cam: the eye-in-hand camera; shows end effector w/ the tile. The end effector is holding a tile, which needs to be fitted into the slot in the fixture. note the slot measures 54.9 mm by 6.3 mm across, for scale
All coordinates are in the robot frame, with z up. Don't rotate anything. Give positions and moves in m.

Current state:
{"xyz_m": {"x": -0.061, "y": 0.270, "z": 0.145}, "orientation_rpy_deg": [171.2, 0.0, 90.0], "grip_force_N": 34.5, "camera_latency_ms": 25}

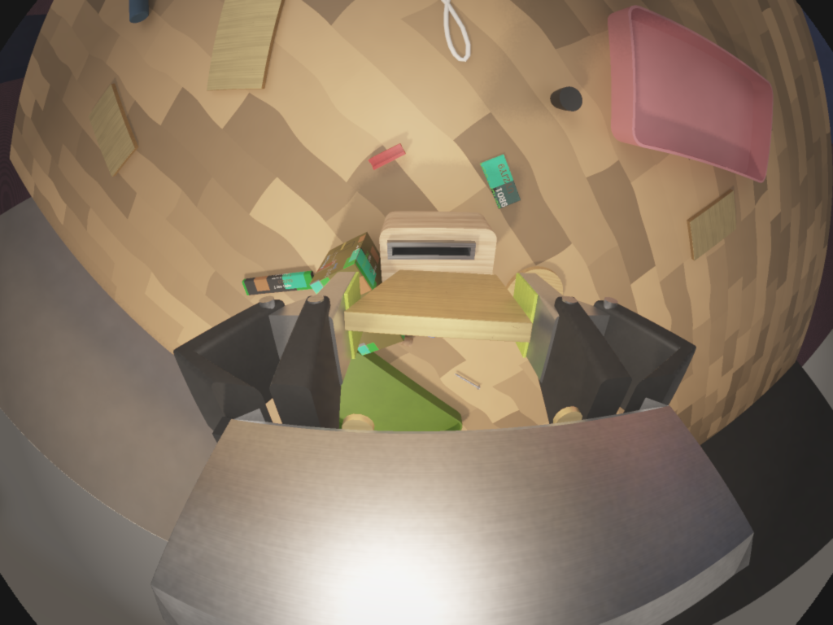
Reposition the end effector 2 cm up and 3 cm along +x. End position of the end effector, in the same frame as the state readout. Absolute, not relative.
{"x": -0.031, "y": 0.270, "z": 0.165}
